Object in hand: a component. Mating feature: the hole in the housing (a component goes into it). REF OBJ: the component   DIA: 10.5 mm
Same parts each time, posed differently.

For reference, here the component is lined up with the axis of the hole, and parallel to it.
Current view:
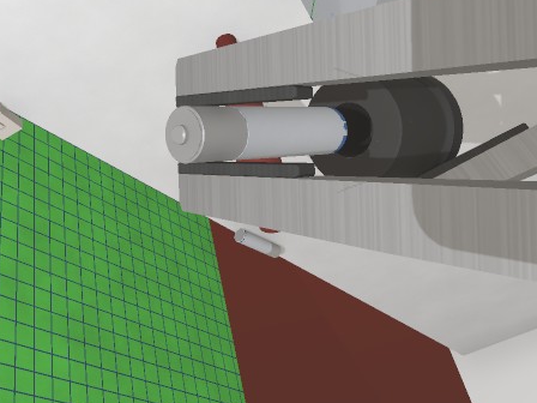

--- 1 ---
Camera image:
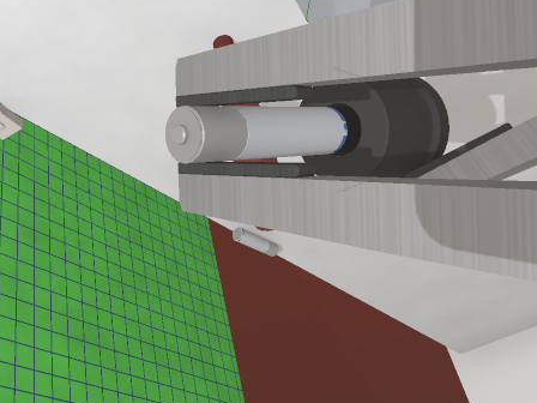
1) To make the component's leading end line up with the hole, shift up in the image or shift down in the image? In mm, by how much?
0 mm
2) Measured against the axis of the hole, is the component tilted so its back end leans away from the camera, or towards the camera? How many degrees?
0°
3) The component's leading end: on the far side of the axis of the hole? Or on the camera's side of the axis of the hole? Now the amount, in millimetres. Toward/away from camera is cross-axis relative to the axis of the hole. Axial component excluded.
Camera's side, 5 mm
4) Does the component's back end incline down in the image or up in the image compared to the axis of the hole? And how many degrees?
0°
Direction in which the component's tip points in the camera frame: [0.77, -0.02, 0.63]

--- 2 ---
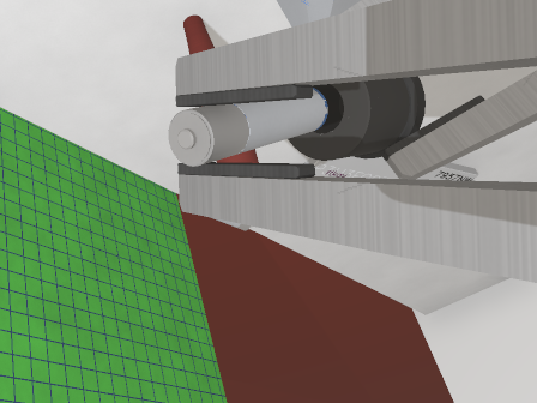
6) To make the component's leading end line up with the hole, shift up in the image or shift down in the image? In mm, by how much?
0 mm
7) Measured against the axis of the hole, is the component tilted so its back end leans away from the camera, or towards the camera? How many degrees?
Towards, 5°
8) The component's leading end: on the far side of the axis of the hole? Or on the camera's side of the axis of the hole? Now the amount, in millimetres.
Camera's side, 4 mm
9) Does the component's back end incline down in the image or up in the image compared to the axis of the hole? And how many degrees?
Down, 5°
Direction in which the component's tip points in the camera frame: [0.67, -0.15, 0.73]

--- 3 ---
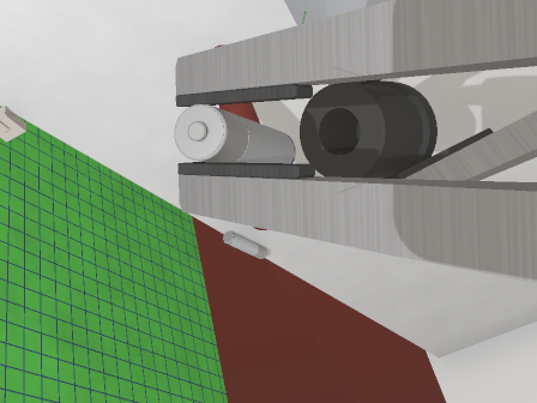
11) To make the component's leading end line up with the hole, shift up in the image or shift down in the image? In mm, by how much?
Up, 5 mm
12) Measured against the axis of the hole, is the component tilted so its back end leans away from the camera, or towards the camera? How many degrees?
Towards, 20°
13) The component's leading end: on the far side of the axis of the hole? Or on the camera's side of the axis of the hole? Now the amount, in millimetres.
0 mm
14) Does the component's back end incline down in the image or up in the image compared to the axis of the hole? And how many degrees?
Up, 6°
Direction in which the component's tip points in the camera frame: [0.48, 0.11, 0.87]

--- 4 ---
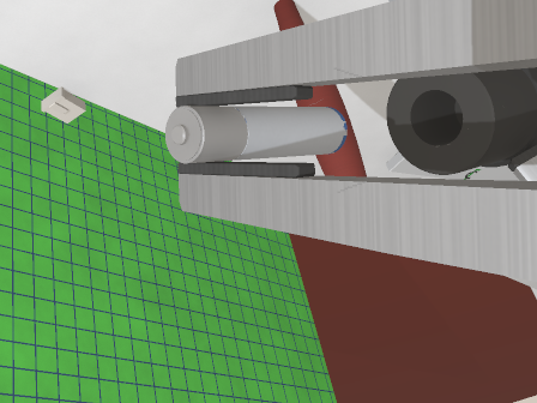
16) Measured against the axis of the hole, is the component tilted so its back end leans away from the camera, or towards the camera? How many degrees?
Towards, 5°
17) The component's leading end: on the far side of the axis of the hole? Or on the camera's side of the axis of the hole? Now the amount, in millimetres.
Far side, 13 mm
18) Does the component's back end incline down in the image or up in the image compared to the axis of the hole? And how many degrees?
Up, 5°
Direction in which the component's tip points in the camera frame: [0.77, -0.02, 0.63]
